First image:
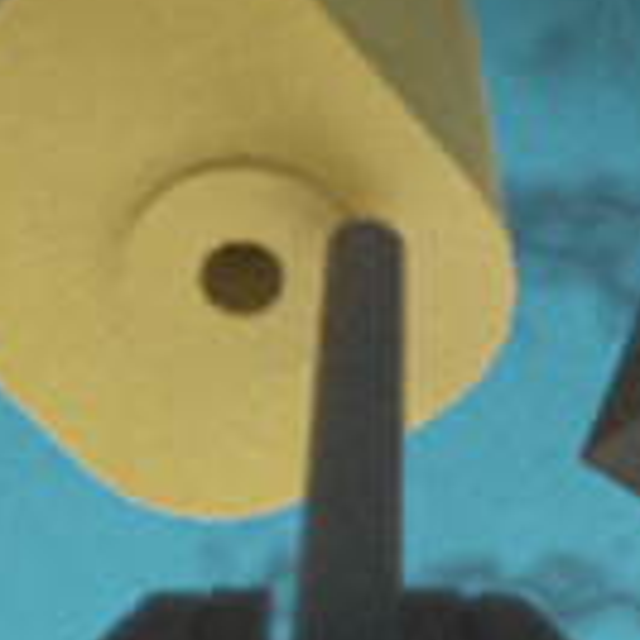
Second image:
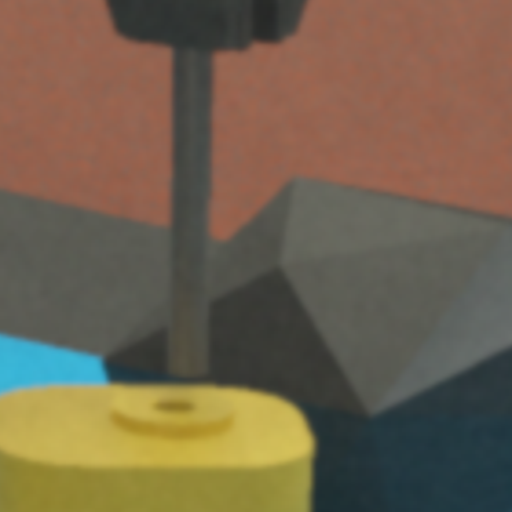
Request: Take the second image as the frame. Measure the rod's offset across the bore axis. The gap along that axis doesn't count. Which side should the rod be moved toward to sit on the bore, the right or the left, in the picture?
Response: left
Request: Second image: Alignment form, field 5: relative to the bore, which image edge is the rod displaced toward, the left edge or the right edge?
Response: Right edge
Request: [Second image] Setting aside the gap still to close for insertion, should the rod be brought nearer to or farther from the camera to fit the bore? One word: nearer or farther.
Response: nearer
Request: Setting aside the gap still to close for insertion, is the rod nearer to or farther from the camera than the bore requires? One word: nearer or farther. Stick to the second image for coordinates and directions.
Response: farther
